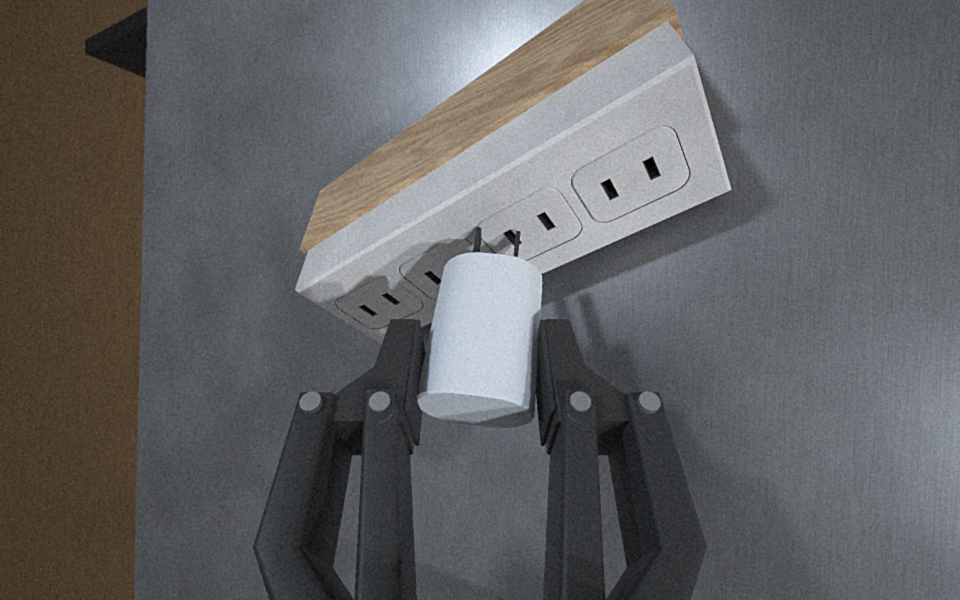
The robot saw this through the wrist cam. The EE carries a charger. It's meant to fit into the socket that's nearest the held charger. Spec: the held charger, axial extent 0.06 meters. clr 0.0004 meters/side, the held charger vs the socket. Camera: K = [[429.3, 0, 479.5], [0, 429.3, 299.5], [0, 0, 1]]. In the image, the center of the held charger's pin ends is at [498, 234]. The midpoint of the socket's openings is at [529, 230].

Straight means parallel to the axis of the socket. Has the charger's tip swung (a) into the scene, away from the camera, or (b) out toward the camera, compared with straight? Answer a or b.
b

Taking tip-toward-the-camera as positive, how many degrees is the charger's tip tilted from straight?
5 degrees

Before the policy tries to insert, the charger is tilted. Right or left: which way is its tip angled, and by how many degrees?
Right, 9 degrees

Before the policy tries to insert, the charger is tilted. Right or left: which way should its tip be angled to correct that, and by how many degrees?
Left, 9 degrees

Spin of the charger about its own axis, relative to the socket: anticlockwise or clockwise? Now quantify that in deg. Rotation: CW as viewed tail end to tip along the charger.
clockwise, 35°

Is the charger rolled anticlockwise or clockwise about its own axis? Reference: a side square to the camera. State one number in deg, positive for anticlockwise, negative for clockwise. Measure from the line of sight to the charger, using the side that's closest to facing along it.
4

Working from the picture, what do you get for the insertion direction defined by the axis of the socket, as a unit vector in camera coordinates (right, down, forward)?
[-0.01, -0.78, 0.63]

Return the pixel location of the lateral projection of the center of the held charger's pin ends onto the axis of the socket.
[529, 232]

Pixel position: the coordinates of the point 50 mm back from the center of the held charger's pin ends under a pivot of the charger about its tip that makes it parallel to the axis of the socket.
[506, 367]

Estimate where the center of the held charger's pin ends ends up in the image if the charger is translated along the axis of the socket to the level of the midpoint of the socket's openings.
[498, 231]

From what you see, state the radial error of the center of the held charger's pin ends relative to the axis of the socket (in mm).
10.2 mm
